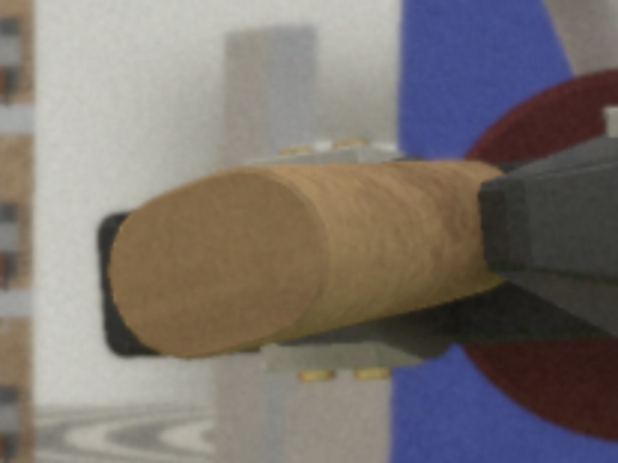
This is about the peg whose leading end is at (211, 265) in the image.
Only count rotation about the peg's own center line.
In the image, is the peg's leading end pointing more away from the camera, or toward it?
toward
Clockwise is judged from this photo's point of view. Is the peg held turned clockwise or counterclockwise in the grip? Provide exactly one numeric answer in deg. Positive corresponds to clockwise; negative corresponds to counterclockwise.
-13
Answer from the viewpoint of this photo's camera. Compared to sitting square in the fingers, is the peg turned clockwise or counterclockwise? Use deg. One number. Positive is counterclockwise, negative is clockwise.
+13
